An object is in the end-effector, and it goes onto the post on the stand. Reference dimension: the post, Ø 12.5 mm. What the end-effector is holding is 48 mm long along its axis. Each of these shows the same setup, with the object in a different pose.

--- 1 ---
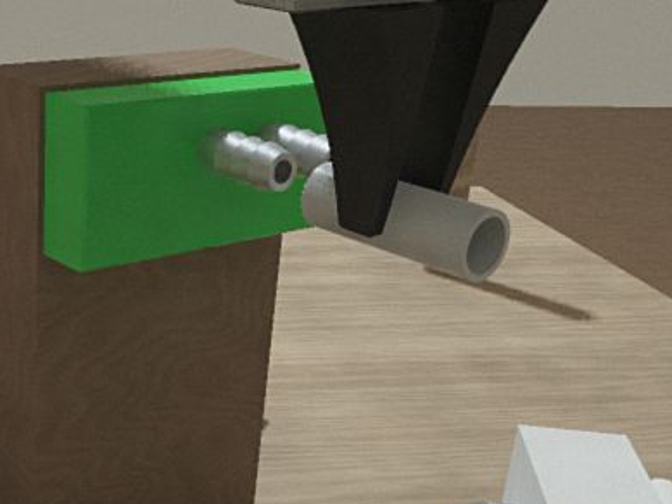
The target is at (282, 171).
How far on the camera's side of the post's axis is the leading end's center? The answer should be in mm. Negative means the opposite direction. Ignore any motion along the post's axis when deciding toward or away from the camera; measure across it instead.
-2
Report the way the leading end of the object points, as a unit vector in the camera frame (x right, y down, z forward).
[-0.60, -0.36, 0.71]
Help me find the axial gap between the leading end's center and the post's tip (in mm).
14

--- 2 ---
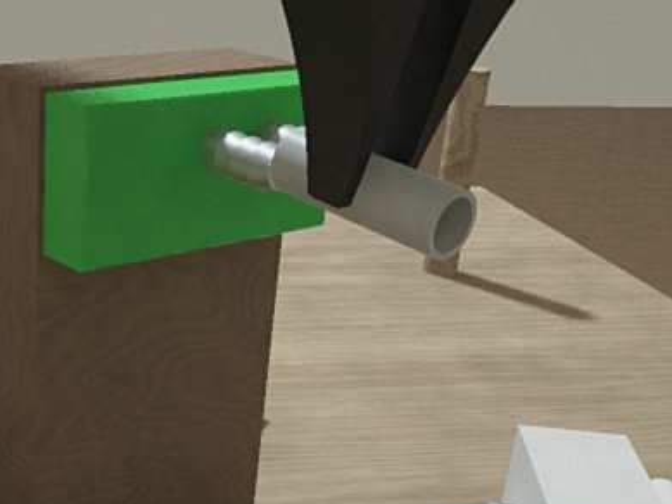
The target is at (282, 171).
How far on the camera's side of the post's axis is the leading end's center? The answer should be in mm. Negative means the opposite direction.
+5
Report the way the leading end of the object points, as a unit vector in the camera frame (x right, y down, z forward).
[-0.63, -0.44, 0.64]
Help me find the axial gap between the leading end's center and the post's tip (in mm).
7

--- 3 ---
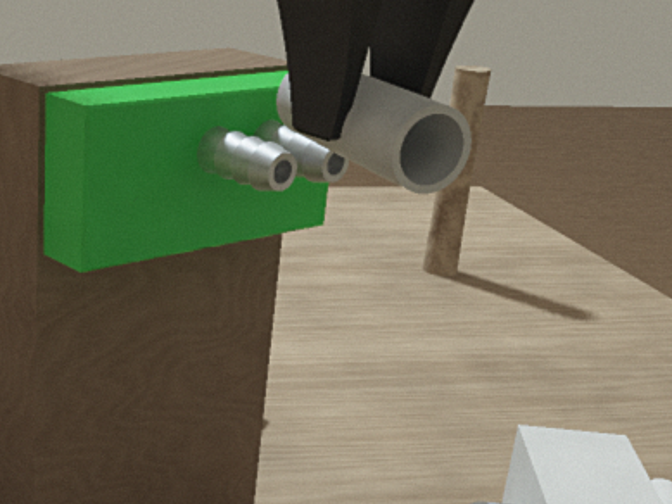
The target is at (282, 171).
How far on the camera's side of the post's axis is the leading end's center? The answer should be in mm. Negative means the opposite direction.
+29
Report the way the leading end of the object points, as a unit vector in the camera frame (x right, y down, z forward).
[-0.32, -0.43, 0.85]
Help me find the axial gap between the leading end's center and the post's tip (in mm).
29

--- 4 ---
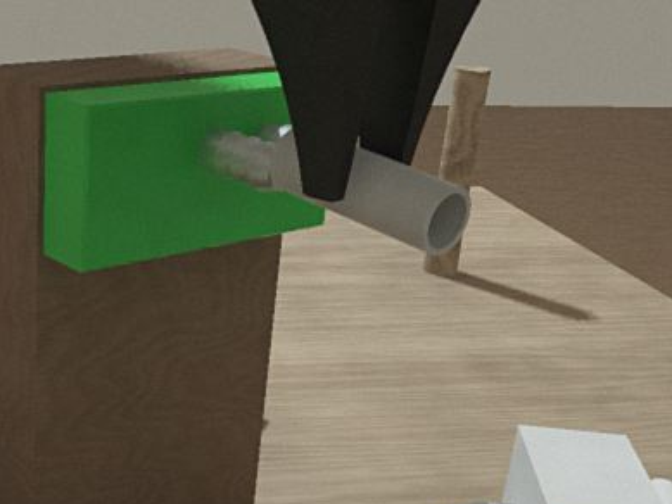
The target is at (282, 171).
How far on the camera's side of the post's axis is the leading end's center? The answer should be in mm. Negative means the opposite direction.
+1
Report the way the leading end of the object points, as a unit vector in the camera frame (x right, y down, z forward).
[-0.62, -0.43, 0.66]
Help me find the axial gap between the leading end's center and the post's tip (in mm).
3

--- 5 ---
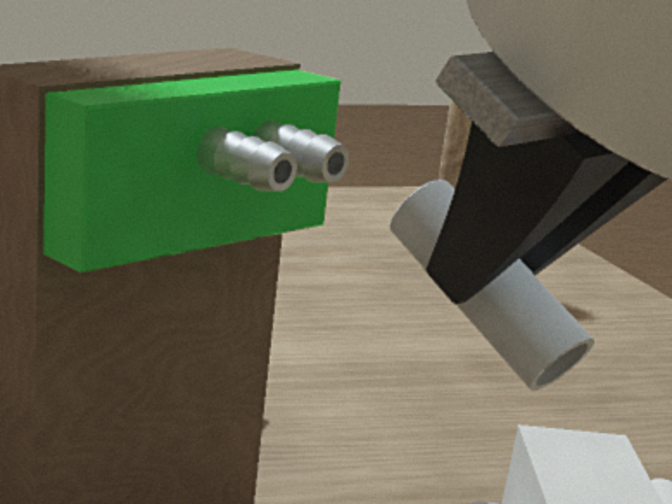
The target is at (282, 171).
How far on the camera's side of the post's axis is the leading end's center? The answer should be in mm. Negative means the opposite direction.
+1
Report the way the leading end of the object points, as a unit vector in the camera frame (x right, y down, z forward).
[-0.51, -0.75, 0.41]
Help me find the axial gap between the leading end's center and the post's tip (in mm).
43

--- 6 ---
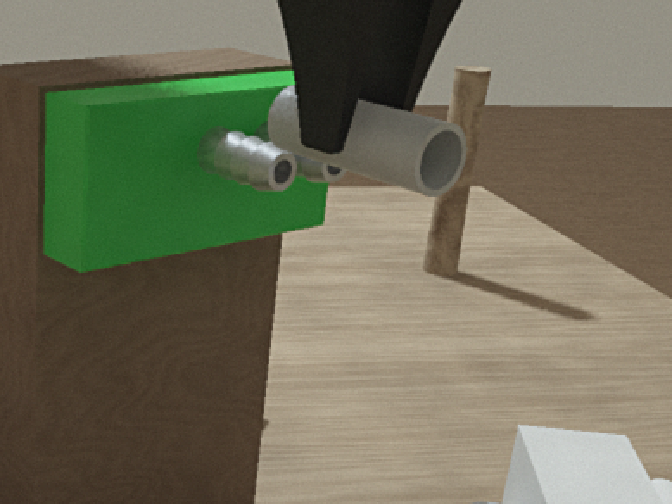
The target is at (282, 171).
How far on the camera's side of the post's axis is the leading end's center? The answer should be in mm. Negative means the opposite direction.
+3
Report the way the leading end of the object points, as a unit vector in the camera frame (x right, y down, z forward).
[-0.56, -0.38, 0.74]
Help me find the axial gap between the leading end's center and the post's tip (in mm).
0
